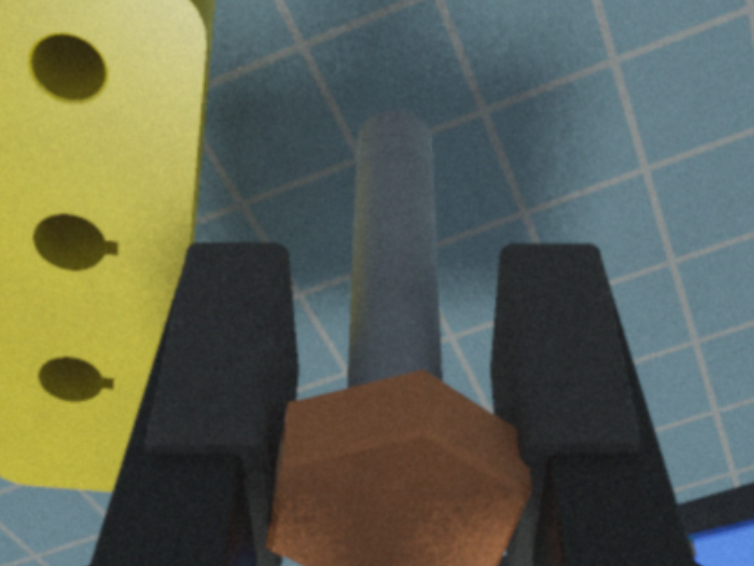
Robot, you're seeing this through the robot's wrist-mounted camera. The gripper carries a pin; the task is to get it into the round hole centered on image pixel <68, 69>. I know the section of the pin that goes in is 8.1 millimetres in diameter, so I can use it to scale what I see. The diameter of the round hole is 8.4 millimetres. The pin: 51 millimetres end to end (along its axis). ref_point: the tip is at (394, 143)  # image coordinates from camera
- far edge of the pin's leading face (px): (387, 174)
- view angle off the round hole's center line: 30°
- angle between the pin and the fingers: 0°
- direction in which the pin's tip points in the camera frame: [-0.02, -0.71, 0.70]
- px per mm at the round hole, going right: 9.1
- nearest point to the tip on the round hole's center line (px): (43, 146)
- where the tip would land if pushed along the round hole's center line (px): (386, 67)

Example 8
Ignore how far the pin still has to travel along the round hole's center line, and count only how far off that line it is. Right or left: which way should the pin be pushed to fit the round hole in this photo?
It should be pushed to the left.

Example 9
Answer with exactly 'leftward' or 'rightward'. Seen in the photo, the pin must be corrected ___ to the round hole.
leftward

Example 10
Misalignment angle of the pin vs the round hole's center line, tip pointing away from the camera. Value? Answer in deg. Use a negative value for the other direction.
-1

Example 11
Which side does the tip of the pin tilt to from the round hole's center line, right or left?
right

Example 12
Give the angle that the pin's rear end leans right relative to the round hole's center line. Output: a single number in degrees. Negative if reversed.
-3
